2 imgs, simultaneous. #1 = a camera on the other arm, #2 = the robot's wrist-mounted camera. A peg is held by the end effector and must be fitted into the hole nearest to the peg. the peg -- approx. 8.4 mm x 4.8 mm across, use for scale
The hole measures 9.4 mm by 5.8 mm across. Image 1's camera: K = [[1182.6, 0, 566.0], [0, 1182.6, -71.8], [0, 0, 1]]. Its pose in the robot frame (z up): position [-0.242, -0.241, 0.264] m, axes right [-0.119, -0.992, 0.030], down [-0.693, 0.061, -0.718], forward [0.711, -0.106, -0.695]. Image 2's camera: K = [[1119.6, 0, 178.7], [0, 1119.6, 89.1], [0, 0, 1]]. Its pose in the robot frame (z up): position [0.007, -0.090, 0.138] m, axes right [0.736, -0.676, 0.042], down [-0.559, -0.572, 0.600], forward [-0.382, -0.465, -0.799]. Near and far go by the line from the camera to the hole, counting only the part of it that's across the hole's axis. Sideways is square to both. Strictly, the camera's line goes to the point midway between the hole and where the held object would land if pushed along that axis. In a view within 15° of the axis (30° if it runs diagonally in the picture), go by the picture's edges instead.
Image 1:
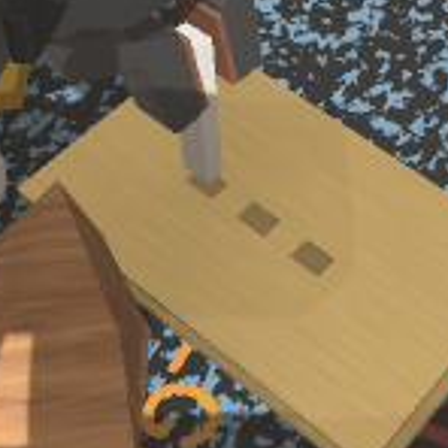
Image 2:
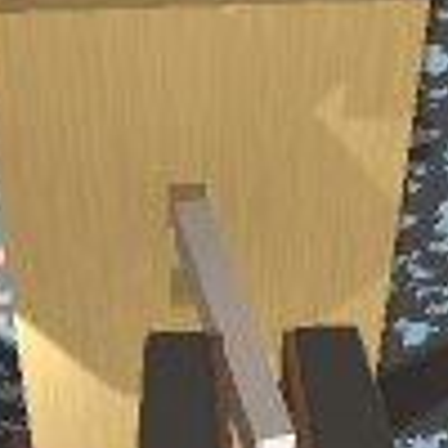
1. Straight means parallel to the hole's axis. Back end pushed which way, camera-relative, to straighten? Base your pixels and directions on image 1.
Toward the camera.
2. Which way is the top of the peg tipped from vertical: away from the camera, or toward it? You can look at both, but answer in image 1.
away
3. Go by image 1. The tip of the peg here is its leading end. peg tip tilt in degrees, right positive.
-8
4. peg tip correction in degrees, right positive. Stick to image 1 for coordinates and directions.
8
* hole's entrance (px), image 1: [207, 182]
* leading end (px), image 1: [203, 169]
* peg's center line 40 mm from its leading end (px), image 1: [191, 45]
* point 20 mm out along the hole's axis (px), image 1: [191, 133]
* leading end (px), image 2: [190, 222]
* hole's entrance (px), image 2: [187, 206]
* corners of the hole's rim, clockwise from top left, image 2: [167, 183], [206, 182], [205, 227], [168, 229]
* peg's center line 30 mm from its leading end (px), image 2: [245, 376]
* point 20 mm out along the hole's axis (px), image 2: [193, 305]
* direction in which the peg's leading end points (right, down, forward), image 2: [-0.22, -0.56, 0.80]
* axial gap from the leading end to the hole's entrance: 4.3 mm
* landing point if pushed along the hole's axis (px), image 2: [189, 203]
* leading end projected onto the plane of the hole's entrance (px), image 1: [206, 179]
